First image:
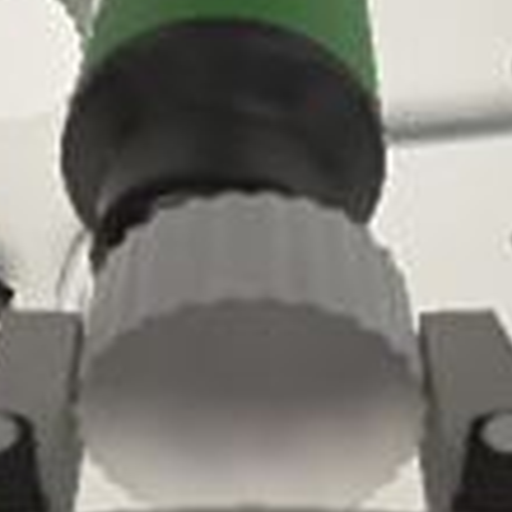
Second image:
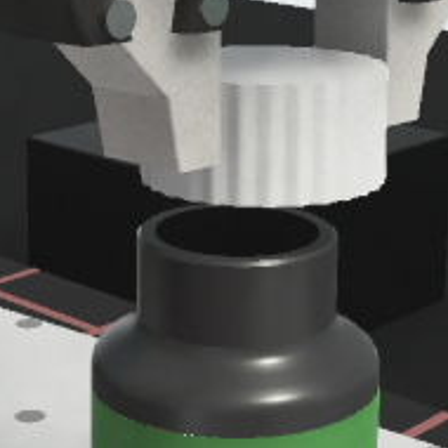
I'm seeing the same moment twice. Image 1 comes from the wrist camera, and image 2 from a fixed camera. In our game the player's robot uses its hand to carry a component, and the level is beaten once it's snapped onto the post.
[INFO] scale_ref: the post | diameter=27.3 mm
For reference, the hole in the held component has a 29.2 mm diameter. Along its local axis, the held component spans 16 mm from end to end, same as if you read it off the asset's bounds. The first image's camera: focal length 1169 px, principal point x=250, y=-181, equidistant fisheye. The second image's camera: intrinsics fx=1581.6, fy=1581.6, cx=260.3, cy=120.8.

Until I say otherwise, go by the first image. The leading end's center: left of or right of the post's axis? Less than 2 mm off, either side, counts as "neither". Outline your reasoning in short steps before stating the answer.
Leading end at x=250, y=318, post at x=214, y=269
Gap along the axis ≈ 6.8 mm
Pushed straight on, it lands at x=252, y=275
Its miss has a component of 38.4 px right
Scale that way ≈ 9.28 px/mm
Offset = 38.4 / 9.28 = 4.1 mm
Answer: Right
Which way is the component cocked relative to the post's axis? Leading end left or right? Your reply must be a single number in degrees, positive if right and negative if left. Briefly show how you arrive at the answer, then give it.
Leading end at x=250, y=318
10 mm back along its center line: x=250, y=384
If it were straight, that would be at x=247, y=387
The difference has a component of 2.6 px right
At about 10.37 px/mm, that's 2.6 / 10.37 = 0.3 mm
Its rear end leans asin(0.3 / 10) = 2° that way, so its leading end points left
Answer: -2
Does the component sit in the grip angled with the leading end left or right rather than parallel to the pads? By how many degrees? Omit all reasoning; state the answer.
0°
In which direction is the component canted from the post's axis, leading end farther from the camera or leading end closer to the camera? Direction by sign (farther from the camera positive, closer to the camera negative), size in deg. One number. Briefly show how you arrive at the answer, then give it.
If it were straight, the component would be seen about 44° from end-on
It's seen about 42° from end-on
Its rear end leans 44 - 42 = 2° closer to the camera, so its leading end points farther from the camera
Answer: +2
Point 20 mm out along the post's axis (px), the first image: x=203, y=405
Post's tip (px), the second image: x=237, y=230
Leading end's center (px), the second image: x=263, y=177
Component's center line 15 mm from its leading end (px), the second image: x=264, y=68
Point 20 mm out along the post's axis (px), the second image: x=239, y=86
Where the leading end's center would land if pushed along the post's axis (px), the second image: x=262, y=224
